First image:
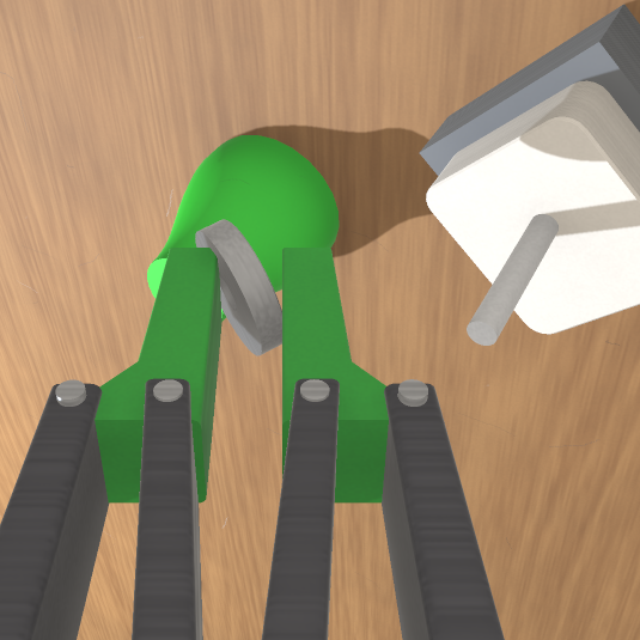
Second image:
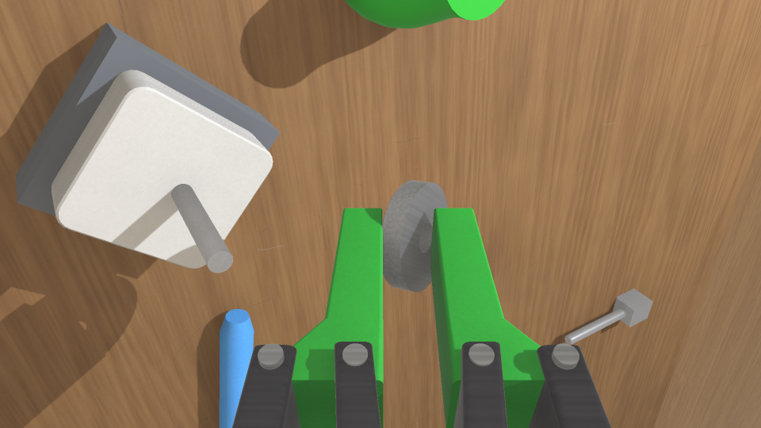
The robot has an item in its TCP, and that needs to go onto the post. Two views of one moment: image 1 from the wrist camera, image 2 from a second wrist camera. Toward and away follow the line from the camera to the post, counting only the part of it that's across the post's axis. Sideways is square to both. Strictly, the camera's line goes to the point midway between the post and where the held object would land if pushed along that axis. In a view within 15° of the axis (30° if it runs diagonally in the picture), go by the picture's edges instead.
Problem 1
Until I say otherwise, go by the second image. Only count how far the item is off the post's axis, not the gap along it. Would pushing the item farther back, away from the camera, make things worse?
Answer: Yes

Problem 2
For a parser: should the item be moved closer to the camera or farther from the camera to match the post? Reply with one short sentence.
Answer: It should be moved closer to the camera.

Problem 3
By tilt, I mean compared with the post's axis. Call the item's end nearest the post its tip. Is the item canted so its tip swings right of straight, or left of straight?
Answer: Left

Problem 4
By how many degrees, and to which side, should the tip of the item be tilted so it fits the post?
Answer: 31° to the right
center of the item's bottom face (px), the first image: (253, 281)
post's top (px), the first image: (481, 333)
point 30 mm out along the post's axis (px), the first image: (416, 445)
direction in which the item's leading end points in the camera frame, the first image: [0.87, -0.44, 0.23]
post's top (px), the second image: (220, 262)
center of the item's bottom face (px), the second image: (405, 234)
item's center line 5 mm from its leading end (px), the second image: (423, 237)
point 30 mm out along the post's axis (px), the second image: (266, 343)
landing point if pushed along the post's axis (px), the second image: (384, 214)
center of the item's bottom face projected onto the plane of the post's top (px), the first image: (279, 250)

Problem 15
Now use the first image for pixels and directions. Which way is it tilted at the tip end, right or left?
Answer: right

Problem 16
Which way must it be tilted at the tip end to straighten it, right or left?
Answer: left
